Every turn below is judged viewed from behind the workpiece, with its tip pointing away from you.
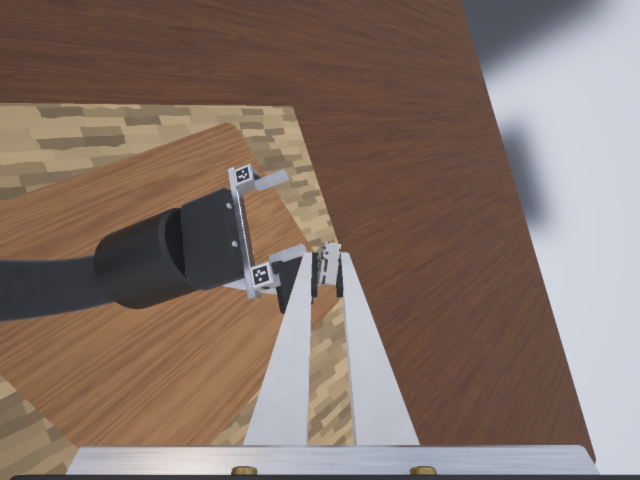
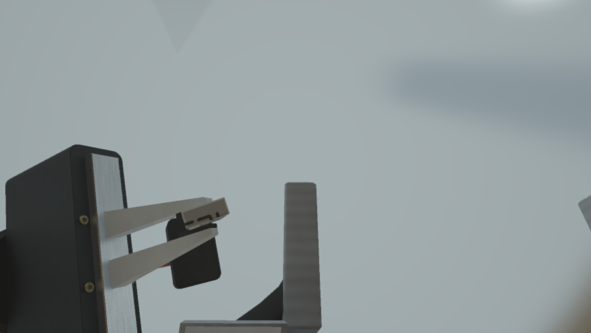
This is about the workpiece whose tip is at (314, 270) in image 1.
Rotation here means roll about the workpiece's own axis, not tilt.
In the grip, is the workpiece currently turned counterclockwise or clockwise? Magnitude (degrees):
clockwise, 8°
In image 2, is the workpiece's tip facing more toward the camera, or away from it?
toward
